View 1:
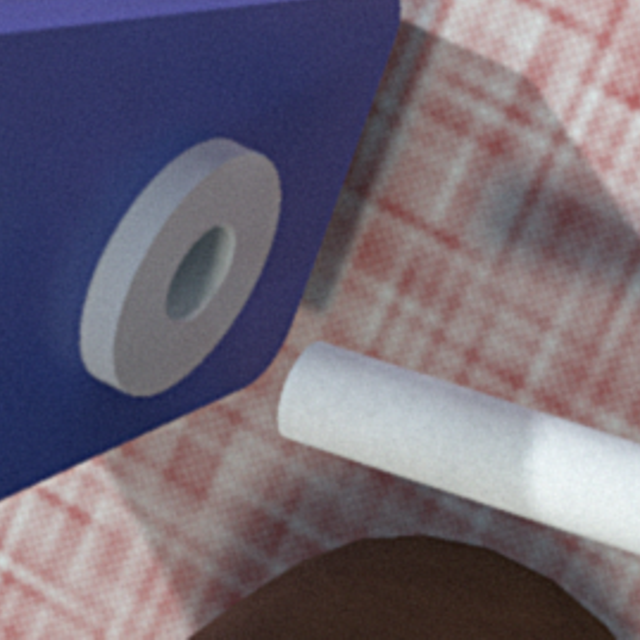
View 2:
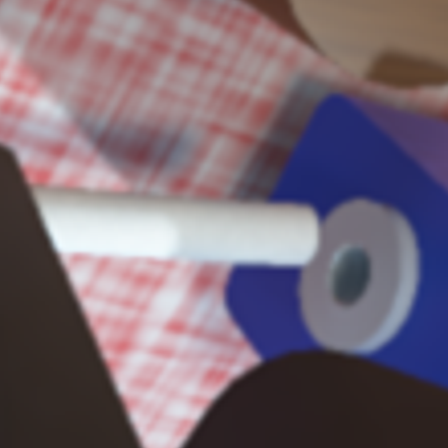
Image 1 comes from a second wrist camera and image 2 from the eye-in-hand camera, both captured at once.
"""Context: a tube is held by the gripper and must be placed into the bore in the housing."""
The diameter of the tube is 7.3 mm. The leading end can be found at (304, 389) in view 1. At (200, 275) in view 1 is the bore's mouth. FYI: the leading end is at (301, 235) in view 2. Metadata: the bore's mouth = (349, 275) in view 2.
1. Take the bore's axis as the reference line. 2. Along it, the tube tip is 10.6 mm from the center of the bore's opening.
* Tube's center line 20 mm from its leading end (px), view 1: (557, 472)
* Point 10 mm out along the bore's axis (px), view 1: (316, 332)
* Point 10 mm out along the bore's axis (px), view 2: (288, 264)
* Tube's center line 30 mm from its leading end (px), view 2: (77, 219)
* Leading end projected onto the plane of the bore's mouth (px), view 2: (365, 247)
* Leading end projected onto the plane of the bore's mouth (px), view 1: (181, 328)
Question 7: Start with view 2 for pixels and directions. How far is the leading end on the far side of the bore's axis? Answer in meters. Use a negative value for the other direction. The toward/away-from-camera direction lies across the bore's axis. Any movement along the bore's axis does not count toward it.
-0.0021
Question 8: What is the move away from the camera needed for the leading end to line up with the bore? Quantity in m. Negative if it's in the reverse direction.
0.0021
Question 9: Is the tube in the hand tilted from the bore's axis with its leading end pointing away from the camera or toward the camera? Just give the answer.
Toward
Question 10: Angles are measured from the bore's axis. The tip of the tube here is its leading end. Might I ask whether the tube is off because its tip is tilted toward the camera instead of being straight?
Yes
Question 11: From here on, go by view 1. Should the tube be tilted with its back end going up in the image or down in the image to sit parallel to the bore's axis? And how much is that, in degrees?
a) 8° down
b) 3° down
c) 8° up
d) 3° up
a
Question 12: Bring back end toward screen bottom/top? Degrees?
Toward screen bottom, 8°
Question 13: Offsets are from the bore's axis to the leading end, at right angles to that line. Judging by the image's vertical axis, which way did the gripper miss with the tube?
Down
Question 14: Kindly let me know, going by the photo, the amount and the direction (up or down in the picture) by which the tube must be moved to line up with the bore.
Up, 4.0 mm
